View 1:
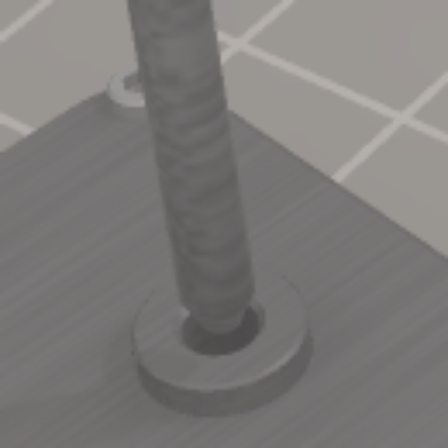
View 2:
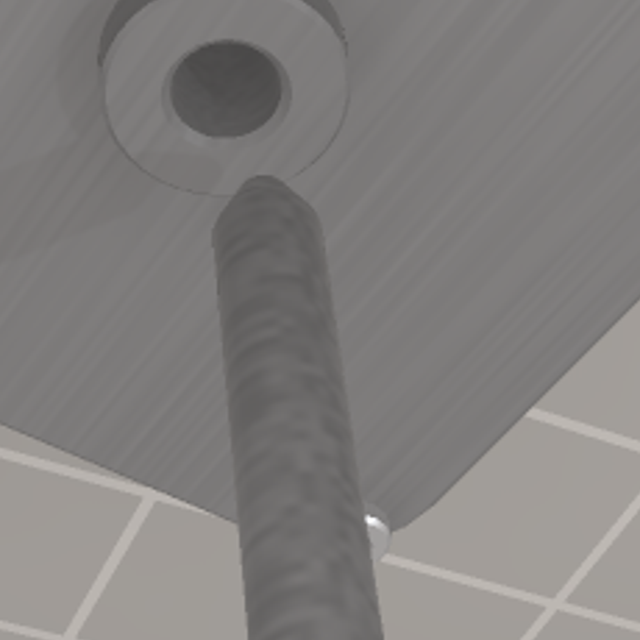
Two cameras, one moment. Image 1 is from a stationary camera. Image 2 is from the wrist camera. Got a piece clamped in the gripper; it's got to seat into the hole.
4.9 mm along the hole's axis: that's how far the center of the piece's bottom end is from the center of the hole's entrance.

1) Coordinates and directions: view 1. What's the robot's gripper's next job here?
Shift the piece 4.8 mm further from the camera. Then guide it straight in.
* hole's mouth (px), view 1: (219, 323)
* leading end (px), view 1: (222, 321)
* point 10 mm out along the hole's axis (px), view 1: (206, 245)
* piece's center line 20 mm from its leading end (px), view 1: (195, 159)
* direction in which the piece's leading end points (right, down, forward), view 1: [-0.01, 0.78, 0.63]
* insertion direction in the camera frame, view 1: [-0.01, 0.78, 0.63]
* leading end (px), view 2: (262, 195)
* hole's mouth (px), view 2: (226, 96)
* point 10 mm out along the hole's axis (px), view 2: (236, 189)
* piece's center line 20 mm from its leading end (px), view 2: (287, 405)
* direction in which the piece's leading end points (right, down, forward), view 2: [-0.10, -0.72, 0.69]
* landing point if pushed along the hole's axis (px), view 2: (257, 151)
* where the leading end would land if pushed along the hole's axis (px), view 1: (228, 358)
